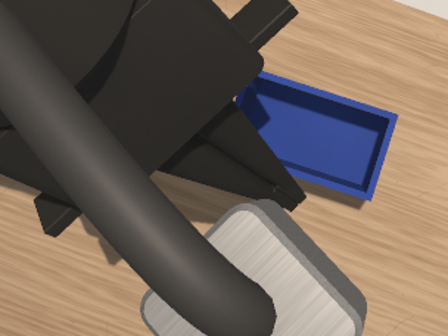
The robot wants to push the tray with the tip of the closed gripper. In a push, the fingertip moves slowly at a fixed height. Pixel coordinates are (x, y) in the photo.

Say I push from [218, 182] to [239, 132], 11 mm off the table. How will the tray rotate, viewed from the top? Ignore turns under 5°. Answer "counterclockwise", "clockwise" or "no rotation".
clockwise
